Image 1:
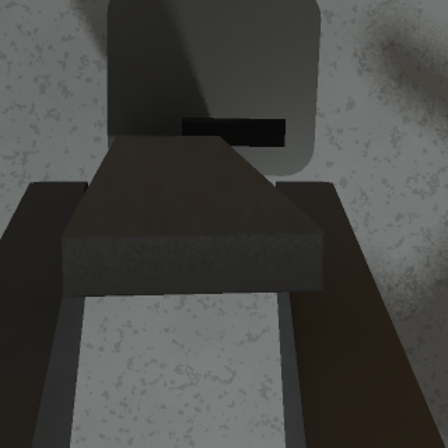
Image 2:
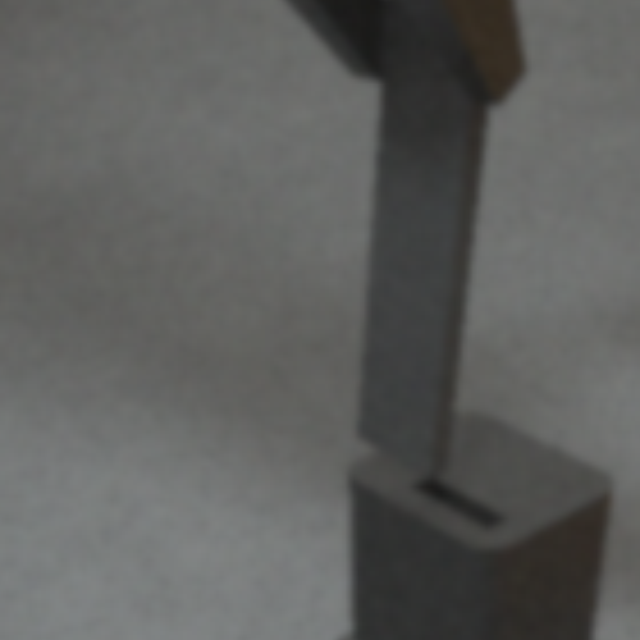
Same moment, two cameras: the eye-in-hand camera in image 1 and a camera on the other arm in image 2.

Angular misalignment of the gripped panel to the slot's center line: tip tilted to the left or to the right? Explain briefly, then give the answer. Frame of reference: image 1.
Tip at (167, 148)
50 mm back along its center line: (175, 182)
If it were straight, that would be at (162, 206)
The difference has a component of 14.0 px to the right
At about 7.54 px/mm, that's 14.0 / 7.54 = 1.9 mm
Its back end leans asin(1.9 / 50) = 2° that way, so its tip points to the left
Answer: Left
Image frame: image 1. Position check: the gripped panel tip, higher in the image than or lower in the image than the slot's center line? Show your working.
Tip at (167, 148), slot at (233, 132)
Gap along the axis ≈ 5.8 mm
Pushed straight in, it lands at (168, 144)
Its miss has a component of 11.3 px toward the bottom of the picture
Scale that way ≈ 4.96 px/mm
Offset = 11.3 / 4.96 = 2.3 mm
Answer: Lower
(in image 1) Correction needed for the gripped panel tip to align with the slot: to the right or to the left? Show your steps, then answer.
Tip at (167, 148), slot at (233, 132)
Gap along the axis ≈ 5.8 mm
Pushed straight in, it lands at (168, 144)
Its miss has a component of 65.4 px to the left
Scale that way ≈ 4.99 px/mm
Offset = 65.4 / 4.99 = 13.1 mm
Answer: Right
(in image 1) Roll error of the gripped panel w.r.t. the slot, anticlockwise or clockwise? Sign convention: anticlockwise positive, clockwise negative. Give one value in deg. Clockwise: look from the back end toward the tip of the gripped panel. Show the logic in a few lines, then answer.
Across its tip, its midline runs from (116, 149) to (219, 147)
Matched to the slot, that would run from (116, 147) to (219, 149)
So it's rolled about 1° anticlockwise
Answer: 1
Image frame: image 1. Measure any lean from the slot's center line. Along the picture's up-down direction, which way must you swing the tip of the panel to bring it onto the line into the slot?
Upward
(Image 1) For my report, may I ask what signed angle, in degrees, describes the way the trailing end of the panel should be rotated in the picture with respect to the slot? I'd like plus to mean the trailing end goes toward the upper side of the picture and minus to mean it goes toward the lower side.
-4°
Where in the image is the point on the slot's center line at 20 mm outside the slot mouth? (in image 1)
(240, 147)
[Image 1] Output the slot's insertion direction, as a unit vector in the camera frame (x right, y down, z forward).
[-0.04, -0.22, 0.97]
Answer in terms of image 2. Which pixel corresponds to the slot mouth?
(458, 502)
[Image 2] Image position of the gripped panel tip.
(401, 454)
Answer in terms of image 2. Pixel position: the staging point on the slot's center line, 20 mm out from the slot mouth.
(462, 406)
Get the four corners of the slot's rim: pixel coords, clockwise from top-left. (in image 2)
(409, 486), (430, 476), (509, 518), (487, 530)
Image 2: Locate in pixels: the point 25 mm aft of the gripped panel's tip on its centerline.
(412, 330)
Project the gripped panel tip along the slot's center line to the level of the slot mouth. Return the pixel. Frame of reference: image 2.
(400, 480)
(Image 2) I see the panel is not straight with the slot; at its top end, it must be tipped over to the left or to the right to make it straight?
It must be tipped to the left.
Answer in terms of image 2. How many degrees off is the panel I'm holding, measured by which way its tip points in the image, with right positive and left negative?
-4°
